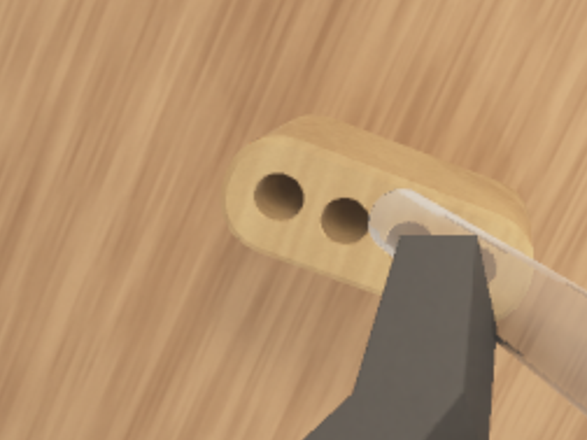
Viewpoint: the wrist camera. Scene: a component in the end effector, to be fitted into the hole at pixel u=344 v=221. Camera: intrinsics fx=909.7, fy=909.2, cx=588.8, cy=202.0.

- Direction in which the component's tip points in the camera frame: [-0.49, -0.20, 0.85]
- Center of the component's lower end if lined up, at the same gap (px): (276, 313)
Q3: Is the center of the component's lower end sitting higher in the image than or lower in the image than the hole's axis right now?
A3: Higher
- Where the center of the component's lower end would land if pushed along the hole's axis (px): (431, 155)
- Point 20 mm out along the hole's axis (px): (326, 246)
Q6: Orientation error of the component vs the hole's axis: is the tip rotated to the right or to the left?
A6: Left
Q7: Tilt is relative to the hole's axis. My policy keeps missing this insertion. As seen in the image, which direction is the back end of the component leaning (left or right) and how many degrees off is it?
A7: Right, 24 degrees
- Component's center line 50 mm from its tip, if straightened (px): (335, 345)
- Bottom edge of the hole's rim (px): (346, 244)
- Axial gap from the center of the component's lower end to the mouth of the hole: 57.4 mm
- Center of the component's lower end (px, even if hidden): (398, 219)
